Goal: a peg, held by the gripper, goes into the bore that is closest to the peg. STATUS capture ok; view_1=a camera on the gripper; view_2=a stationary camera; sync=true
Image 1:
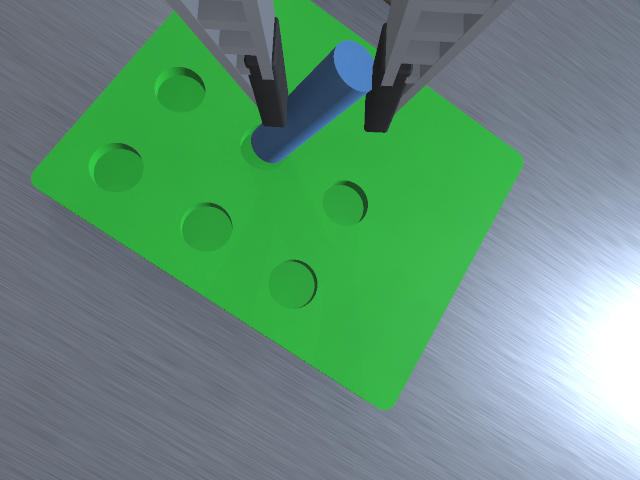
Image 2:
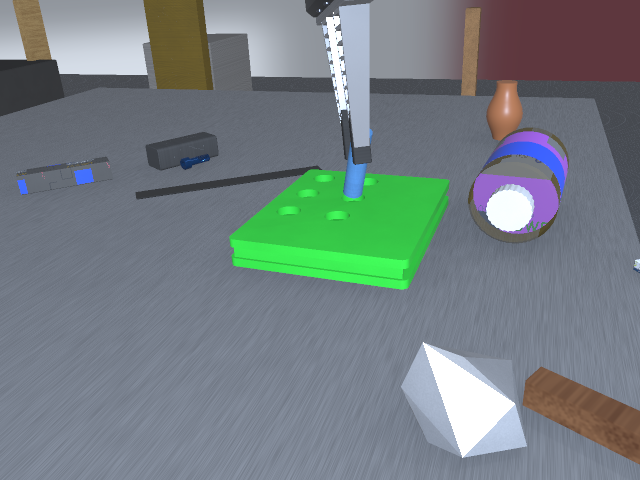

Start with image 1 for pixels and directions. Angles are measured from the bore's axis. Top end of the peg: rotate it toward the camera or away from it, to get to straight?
Toward
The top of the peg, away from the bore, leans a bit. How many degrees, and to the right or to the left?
19.1° to the right
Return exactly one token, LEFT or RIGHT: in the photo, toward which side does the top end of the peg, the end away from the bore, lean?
RIGHT
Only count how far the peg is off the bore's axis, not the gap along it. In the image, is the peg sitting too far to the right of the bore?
Yes
